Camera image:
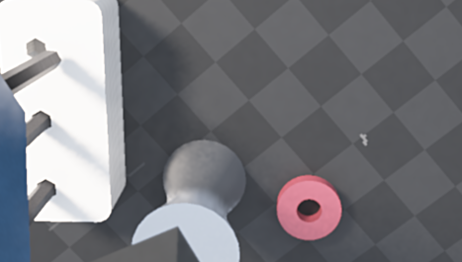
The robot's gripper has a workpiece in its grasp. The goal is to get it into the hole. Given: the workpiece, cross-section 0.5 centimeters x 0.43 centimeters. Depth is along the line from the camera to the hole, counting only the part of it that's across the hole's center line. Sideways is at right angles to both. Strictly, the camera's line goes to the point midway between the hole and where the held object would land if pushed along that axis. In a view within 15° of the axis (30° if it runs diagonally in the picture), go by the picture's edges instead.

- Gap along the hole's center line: 2.9 mm
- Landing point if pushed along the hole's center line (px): (55,56)

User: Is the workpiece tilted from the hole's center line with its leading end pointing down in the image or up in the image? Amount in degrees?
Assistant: 1° down
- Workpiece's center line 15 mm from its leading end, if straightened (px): (32,72)
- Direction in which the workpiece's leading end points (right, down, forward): [0.09, -0.25, 0.96]

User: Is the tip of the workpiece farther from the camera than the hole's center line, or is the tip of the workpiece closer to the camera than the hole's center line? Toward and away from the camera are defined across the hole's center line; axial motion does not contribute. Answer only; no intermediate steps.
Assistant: Closer

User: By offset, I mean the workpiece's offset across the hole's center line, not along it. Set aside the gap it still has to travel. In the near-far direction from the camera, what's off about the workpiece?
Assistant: It's too near the camera.

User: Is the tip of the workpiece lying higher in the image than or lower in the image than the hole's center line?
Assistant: Lower
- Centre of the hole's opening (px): (36,49)
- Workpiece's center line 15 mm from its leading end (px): (30,71)
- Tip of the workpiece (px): (52,59)

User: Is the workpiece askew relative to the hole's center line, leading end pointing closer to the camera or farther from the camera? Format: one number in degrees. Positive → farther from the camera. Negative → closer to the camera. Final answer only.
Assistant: -1
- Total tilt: 2°
